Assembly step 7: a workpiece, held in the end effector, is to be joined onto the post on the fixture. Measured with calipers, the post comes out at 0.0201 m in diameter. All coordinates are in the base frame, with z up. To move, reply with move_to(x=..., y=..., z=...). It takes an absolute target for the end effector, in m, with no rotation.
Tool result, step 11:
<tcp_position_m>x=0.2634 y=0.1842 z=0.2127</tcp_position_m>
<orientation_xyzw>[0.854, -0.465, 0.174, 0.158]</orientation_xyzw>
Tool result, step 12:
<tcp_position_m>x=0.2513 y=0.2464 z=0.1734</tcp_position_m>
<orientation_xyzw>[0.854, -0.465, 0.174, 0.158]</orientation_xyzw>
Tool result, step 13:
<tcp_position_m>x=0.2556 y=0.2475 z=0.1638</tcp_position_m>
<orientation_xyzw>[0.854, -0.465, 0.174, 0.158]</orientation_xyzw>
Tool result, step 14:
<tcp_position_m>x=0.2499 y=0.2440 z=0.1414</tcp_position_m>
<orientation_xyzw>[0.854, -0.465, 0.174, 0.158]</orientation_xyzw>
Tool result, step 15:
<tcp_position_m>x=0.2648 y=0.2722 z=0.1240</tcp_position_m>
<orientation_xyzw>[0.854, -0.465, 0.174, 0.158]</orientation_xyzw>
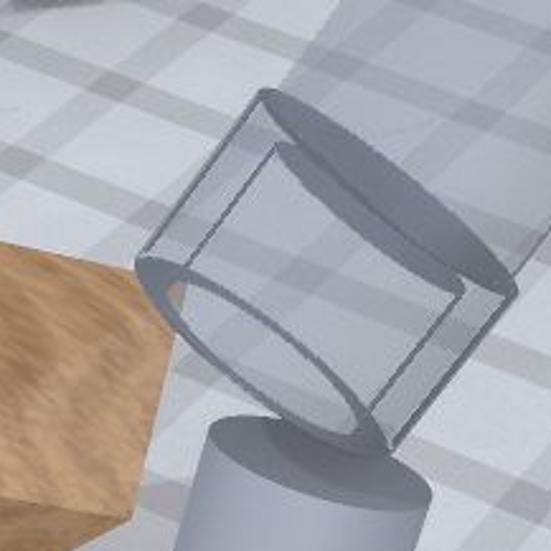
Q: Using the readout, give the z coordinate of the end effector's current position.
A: 0.1240

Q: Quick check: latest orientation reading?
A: [0.854, -0.465, 0.174, 0.158]
